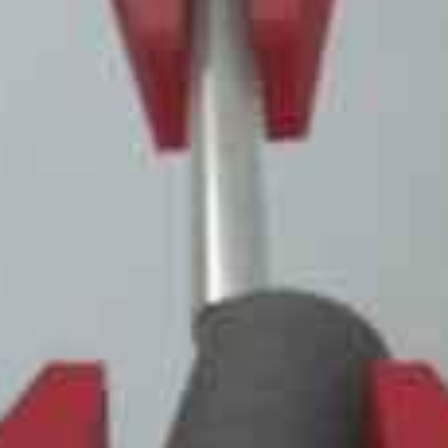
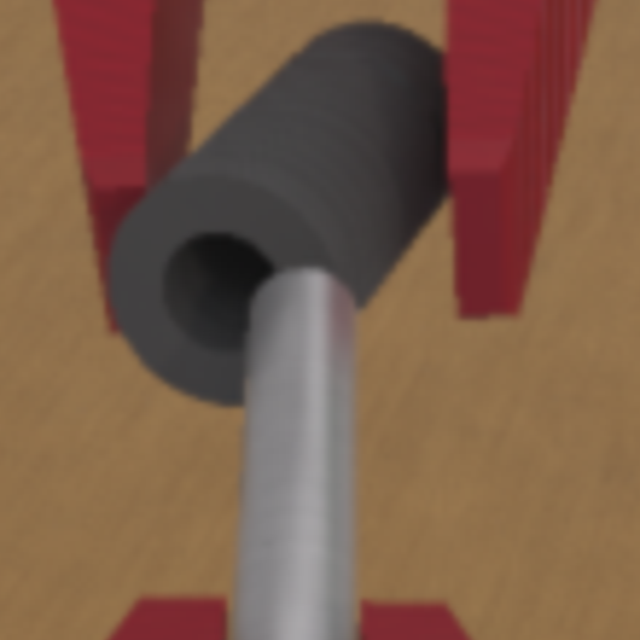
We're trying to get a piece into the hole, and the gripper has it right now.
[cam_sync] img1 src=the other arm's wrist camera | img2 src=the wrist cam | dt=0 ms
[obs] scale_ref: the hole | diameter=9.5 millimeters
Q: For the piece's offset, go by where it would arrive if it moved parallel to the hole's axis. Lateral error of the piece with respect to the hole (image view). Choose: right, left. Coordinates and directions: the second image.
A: Right
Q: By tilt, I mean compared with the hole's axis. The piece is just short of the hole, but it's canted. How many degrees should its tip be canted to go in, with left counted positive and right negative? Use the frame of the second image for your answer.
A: -15°
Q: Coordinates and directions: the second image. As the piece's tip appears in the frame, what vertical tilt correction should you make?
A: Tip tilted down
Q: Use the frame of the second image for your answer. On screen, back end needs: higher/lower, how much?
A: Higher, 8°
